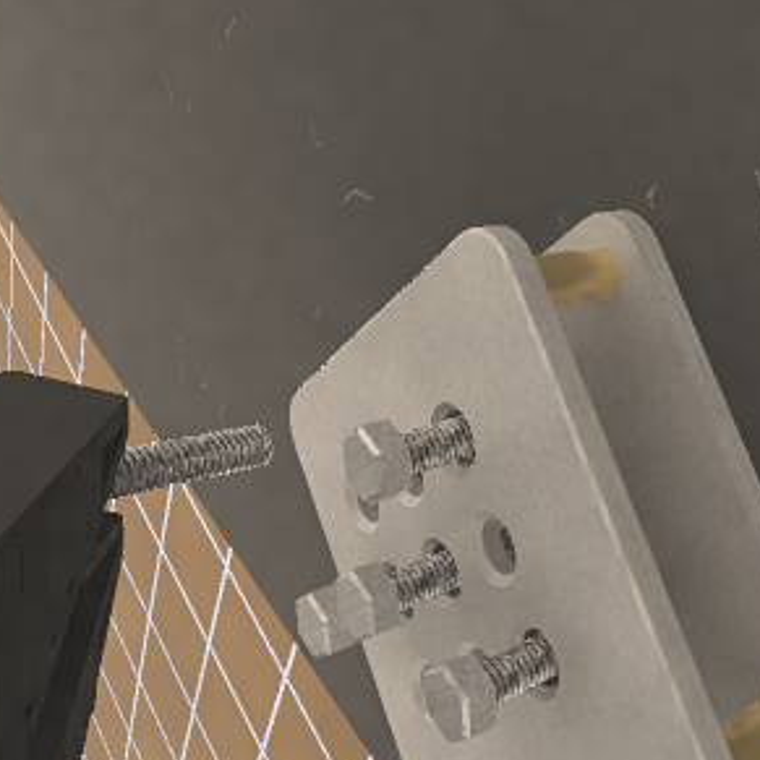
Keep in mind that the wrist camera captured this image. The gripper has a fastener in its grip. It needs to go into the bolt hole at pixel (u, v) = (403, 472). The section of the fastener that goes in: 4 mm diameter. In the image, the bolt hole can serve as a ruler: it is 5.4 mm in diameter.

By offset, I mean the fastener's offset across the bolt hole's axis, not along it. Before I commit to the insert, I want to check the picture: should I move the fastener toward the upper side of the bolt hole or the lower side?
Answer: Move it toward the lower side in the picture.

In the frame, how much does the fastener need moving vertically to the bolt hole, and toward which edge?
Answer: 6.1 mm, toward the bottom edge

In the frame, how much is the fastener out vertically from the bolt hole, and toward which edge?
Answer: 6.1 mm, toward the top edge

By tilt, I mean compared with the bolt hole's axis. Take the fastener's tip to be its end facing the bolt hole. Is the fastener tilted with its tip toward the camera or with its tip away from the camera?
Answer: It's tilted 9° with its tip away from the camera.

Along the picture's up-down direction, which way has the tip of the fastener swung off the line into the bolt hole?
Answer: Downward

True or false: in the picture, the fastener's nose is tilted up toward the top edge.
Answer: False

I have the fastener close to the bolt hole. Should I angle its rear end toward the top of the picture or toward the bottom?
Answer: Bottom

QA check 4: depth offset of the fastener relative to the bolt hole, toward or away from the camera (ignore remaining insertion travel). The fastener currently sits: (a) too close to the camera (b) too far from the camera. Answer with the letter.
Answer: b

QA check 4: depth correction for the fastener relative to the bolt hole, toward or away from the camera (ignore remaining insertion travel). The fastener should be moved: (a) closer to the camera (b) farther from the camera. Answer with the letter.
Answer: a

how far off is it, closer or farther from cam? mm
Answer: farther, 1.1 mm
